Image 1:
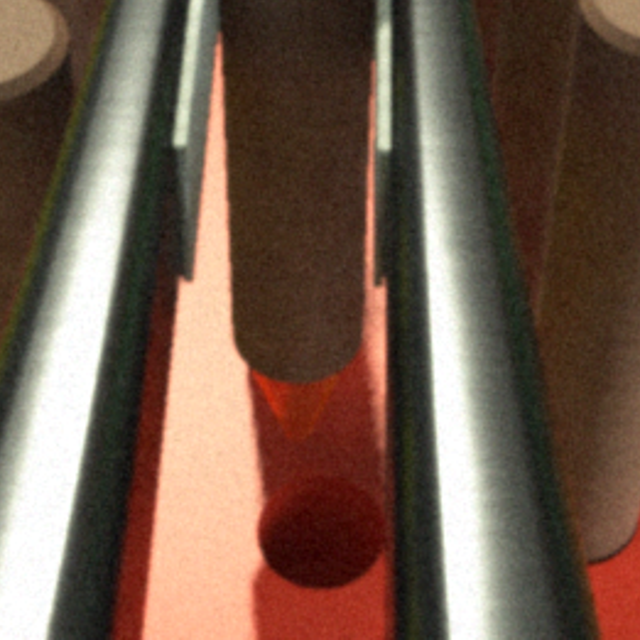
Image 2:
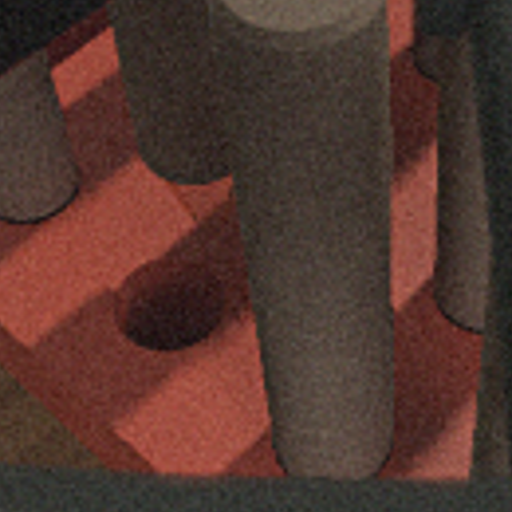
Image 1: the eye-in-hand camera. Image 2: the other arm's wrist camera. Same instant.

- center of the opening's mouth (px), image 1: (321, 531)
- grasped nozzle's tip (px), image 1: (297, 433)
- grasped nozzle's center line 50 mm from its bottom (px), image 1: (297, 110)
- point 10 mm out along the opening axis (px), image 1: (322, 477)
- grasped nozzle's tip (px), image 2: (212, 229)
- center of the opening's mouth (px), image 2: (168, 303)
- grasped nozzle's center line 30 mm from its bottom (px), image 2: (184, 68)
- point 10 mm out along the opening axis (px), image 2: (158, 258)
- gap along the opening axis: 4.3 mm
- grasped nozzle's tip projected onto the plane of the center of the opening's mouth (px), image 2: (216, 248)
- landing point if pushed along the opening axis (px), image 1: (297, 456)
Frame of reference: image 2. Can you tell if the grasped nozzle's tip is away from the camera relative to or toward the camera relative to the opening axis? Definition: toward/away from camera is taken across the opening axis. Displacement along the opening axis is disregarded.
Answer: away
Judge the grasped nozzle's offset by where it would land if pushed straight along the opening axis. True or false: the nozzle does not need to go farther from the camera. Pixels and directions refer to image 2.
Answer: True
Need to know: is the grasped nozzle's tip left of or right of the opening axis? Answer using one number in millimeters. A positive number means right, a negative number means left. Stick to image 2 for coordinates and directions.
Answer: 7.1
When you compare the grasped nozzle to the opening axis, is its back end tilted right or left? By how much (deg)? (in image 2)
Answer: 0°
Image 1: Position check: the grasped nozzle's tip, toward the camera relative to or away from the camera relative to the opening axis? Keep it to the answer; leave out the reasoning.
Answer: away
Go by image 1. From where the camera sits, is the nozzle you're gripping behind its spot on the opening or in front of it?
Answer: Behind
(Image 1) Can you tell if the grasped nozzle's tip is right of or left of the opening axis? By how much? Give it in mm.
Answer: left, 2.6 mm
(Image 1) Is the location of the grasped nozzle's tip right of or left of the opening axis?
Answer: left
